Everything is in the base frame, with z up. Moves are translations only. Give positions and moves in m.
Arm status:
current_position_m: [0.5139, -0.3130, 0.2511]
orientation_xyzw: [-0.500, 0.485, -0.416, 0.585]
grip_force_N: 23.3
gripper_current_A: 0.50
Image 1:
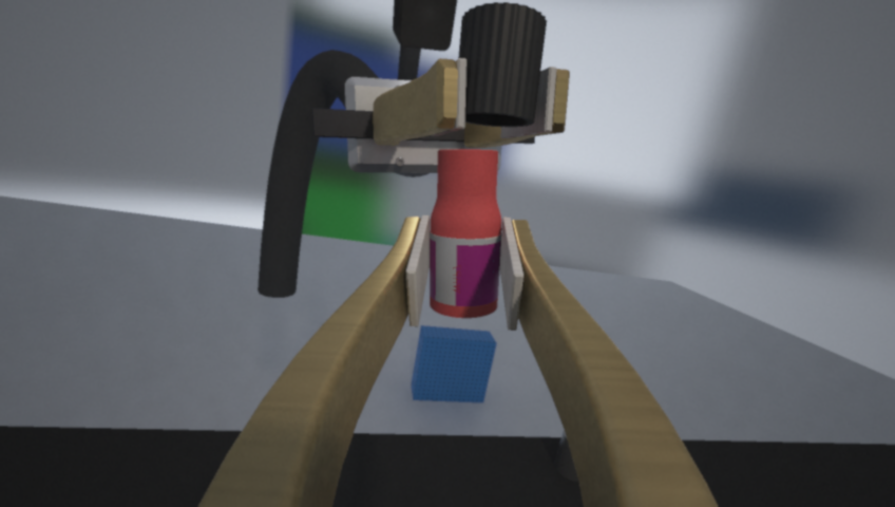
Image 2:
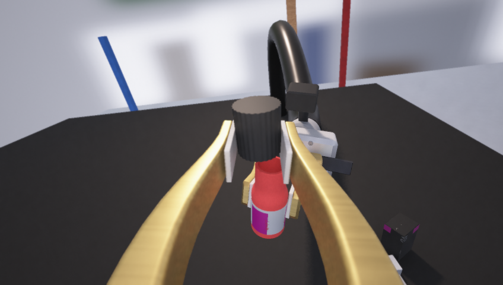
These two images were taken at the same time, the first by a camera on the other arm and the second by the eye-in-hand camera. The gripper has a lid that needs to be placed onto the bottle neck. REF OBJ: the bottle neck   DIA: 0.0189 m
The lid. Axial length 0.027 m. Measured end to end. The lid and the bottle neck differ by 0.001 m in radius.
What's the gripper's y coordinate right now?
-0.3130 m
